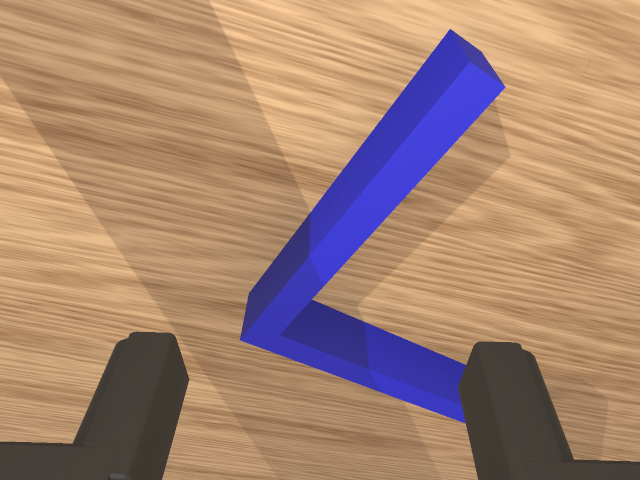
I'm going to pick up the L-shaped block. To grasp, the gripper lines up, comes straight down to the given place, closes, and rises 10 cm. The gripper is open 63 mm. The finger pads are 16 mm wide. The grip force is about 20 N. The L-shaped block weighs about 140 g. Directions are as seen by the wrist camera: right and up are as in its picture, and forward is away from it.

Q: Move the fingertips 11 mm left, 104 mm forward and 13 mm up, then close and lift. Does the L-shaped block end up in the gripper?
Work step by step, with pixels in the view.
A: Open fingertips: (227, 268) and (366, 272)
Their height above the table: 29 mm
Way in: clear.
The fingers overlap it by 3 mm from their tips.
Width at the pads: 25 mm
Once gripped, the pads press on it head-on.
Weight: about 140 g
Center of mass: (361, 293), 38 mm horizontally from the middle of where it's gripped
The pads can hold that.
Answer: Yes

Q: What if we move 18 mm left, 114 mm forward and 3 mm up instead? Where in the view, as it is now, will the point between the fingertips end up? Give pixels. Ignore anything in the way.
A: (284, 291)

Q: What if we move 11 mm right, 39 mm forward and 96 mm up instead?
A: (358, 15)
